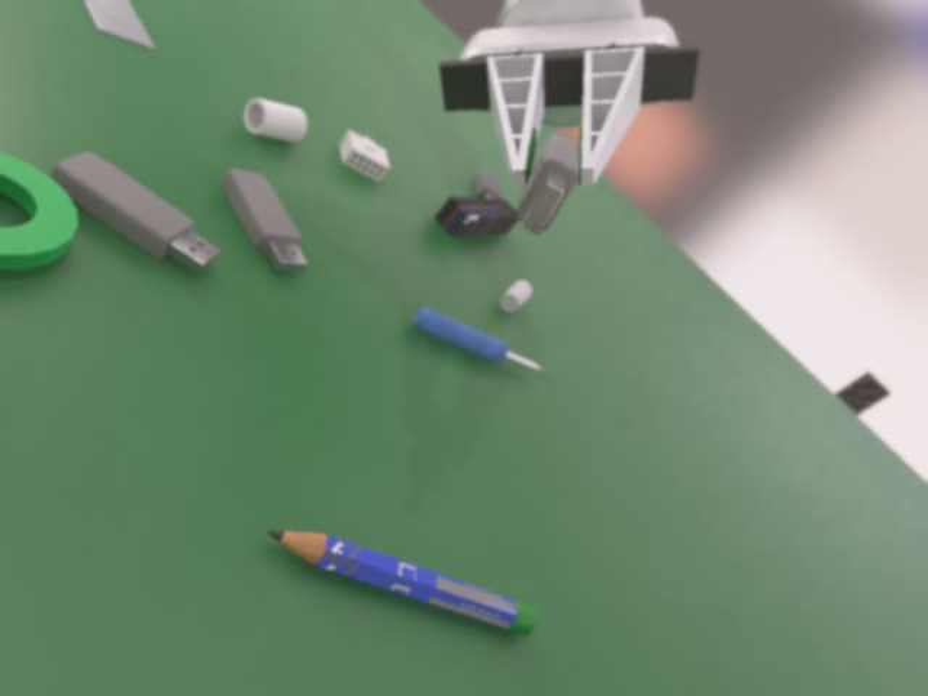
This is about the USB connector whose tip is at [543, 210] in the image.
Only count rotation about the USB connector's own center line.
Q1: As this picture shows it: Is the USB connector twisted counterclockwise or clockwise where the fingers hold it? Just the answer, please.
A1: Clockwise
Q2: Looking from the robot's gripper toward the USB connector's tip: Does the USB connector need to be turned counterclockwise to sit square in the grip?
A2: No
